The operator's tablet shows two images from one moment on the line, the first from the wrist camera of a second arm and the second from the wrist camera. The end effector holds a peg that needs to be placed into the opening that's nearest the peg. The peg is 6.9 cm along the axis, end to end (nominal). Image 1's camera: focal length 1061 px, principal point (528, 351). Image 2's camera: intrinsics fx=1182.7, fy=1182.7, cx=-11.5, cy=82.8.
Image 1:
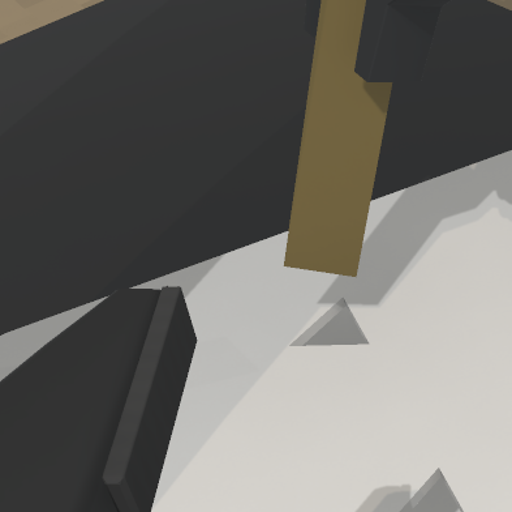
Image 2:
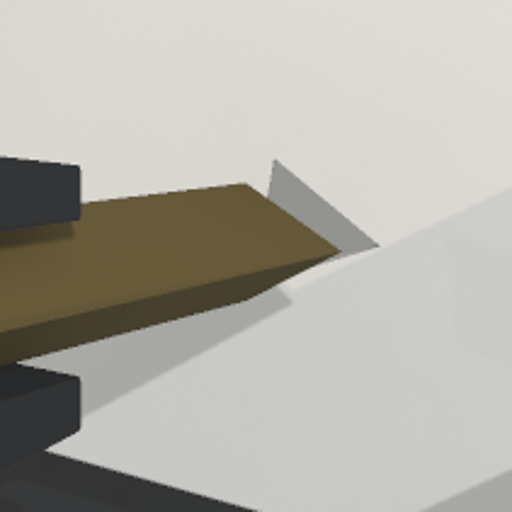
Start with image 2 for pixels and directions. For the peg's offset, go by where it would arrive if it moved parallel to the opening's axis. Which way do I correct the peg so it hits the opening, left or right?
right
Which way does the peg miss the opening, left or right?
left
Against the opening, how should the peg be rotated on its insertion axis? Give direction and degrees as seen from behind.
Clockwise 11°
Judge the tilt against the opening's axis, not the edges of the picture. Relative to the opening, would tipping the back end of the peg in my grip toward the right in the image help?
Yes
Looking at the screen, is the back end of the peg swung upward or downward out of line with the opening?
upward
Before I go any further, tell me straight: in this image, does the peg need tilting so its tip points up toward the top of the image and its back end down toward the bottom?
Yes
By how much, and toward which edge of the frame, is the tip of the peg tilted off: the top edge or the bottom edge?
3° toward the bottom edge
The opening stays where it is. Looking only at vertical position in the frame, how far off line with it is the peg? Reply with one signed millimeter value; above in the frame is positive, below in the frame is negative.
+2 mm
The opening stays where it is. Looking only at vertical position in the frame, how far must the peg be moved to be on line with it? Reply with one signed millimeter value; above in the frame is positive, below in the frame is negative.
-2 mm
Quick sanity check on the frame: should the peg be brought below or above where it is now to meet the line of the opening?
Below
